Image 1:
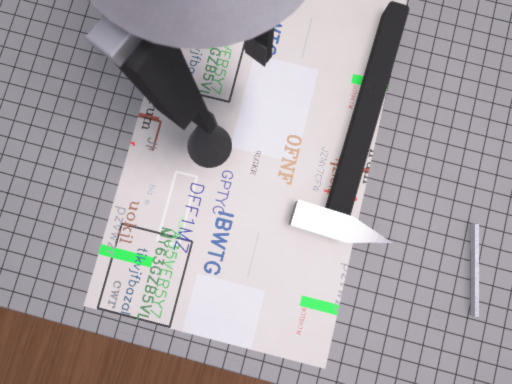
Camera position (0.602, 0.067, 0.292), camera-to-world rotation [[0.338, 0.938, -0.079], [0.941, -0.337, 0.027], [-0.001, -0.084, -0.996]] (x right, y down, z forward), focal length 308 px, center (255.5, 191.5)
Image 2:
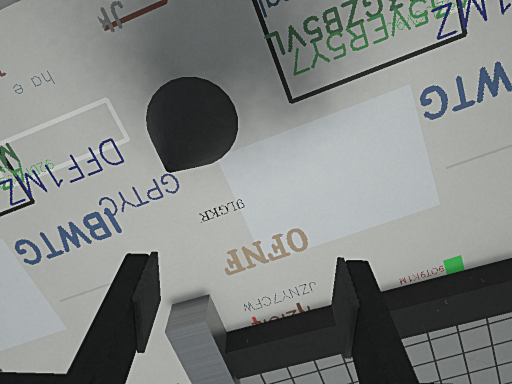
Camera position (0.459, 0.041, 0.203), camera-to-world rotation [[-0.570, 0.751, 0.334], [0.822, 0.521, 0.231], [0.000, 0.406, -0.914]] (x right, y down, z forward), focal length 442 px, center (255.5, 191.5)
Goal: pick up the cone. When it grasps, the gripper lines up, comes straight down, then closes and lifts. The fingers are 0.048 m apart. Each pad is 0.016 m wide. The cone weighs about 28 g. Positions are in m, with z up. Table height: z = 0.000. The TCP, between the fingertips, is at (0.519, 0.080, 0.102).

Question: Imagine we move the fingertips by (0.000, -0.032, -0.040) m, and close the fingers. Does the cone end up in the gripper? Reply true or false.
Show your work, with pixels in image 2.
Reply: Open fingertips: (101, 163) and (242, 168)
Their height above the table: 0.062 m
Way in: clear.
Between the pads: nothing. They close 0.003 m short of it.
Answer: false

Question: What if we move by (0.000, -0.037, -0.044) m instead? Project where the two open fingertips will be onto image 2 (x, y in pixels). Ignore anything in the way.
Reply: (91, 151) and (229, 155)
